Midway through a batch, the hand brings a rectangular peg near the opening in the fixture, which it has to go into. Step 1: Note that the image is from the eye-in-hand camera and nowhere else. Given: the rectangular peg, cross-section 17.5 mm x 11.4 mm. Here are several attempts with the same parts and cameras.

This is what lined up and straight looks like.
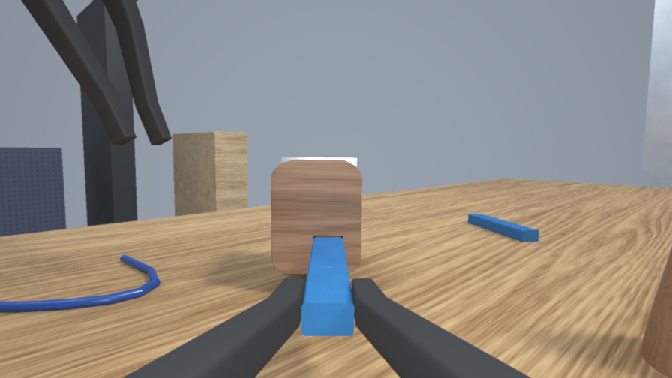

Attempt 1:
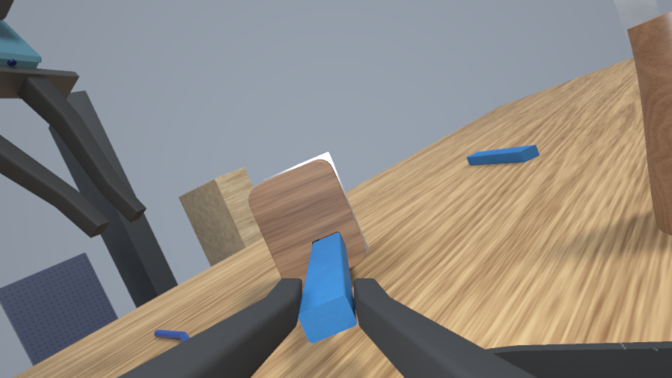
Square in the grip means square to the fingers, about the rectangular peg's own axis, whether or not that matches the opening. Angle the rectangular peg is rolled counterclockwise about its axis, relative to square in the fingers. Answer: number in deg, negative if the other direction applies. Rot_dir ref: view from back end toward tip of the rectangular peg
+23

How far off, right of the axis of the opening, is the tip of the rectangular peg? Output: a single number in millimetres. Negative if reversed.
+0.2

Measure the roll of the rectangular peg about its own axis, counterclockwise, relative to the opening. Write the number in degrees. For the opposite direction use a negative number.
0
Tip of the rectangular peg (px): (329, 246)
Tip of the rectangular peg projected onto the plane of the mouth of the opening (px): (329, 245)
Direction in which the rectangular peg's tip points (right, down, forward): [-0.01, -0.10, 1.00]

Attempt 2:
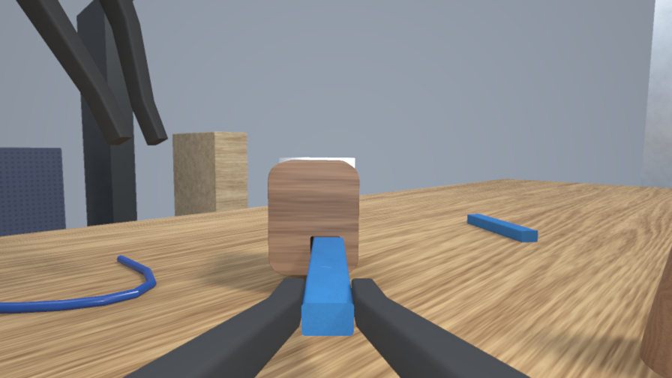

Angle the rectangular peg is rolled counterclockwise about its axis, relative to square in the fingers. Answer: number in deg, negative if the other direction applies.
0

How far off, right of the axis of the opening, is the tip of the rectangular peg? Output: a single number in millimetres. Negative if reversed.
+1.8

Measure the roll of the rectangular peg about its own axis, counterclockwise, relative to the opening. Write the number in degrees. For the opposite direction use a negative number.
0
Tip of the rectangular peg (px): (328, 246)
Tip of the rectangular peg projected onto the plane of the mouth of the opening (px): (328, 245)
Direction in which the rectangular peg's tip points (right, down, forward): [-0.02, -0.09, 1.00]

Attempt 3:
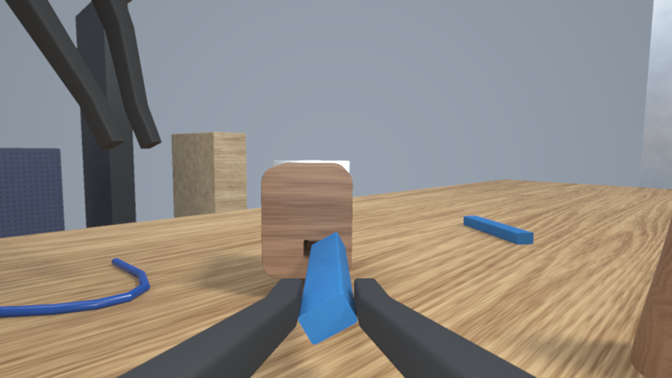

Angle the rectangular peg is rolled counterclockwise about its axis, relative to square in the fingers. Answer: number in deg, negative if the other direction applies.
+29

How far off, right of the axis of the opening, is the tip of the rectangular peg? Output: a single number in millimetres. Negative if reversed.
+5.6

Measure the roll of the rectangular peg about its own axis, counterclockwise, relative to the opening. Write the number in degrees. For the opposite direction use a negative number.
+29
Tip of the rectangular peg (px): (328, 246)
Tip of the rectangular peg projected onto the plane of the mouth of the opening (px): (328, 245)
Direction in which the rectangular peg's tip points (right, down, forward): [-0.02, -0.09, 1.00]

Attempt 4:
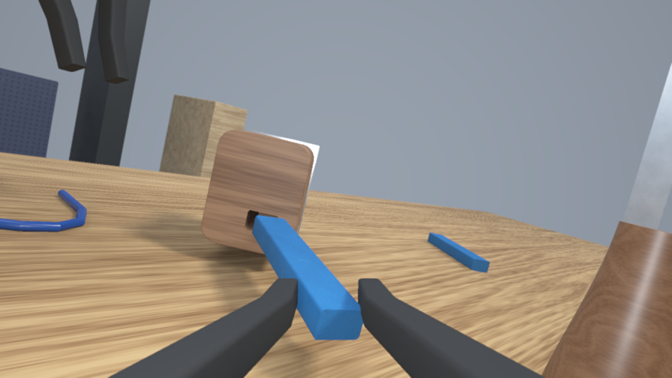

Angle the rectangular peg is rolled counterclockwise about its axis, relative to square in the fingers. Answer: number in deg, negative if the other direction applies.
-15

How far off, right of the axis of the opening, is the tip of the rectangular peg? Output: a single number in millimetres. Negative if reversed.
+5.3

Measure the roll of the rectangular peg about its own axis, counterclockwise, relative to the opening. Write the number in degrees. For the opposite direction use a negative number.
-1
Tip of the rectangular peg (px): (269, 226)
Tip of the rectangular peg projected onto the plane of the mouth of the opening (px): (270, 224)
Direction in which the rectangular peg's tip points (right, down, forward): [-0.40, -0.25, 0.88]

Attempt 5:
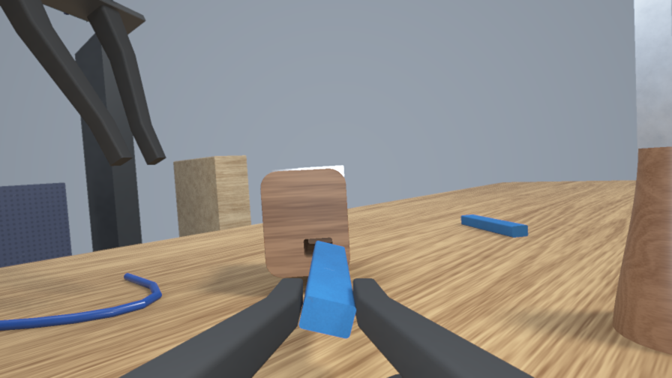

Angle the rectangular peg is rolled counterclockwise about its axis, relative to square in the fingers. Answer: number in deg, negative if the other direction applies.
-13

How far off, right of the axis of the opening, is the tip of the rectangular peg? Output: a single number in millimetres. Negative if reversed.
+6.5

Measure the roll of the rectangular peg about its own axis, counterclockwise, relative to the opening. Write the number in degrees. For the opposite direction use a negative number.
-17
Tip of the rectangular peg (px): (328, 253)
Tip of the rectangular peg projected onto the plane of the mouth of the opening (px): (328, 247)
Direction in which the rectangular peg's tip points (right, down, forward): [-0.02, -0.05, 1.00]
